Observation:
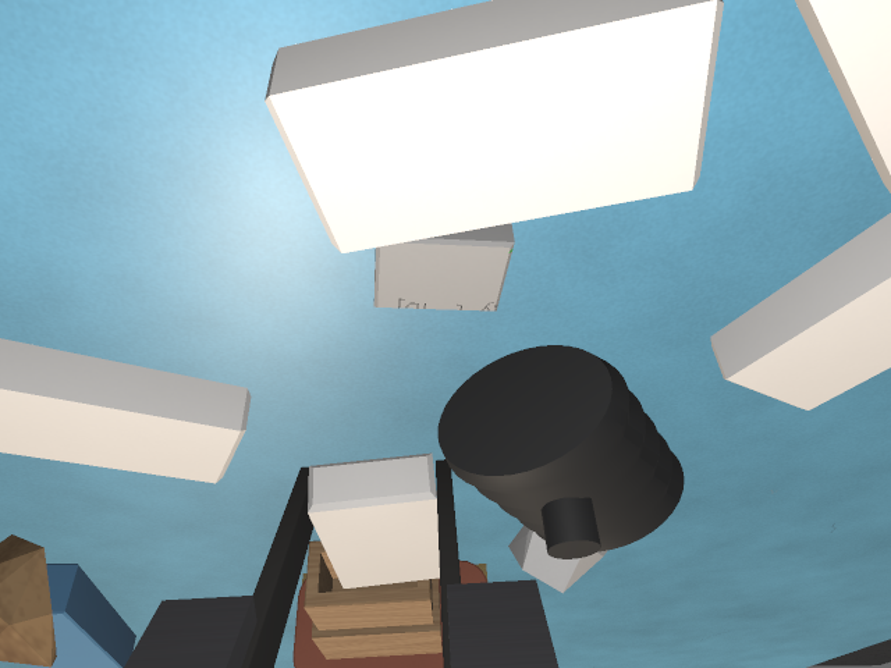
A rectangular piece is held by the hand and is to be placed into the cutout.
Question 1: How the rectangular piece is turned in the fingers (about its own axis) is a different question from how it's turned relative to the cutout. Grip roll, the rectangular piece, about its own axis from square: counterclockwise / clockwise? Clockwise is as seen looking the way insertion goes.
Counterclockwise
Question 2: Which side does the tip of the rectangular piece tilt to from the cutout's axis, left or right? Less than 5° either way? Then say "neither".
neither
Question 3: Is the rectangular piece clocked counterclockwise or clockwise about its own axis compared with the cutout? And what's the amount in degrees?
Counterclockwise, 3°
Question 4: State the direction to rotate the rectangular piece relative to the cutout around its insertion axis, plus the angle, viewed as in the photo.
clockwise, 3°
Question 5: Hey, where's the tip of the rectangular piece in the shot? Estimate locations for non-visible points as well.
[392, 564]
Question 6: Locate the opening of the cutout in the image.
[368, 569]
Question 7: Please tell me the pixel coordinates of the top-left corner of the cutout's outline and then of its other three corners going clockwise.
[320, 552], [416, 547], [417, 587], [317, 592]
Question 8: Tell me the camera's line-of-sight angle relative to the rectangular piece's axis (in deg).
19°
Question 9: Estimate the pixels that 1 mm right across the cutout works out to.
3.7
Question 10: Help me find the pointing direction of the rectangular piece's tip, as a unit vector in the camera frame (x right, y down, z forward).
[0.02, 0.62, 0.79]
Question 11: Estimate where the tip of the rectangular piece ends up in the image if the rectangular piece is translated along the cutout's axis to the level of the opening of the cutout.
[393, 568]
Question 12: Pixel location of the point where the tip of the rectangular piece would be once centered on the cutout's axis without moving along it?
[366, 565]
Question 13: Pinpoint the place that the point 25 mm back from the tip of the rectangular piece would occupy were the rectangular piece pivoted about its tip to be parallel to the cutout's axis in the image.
[384, 530]
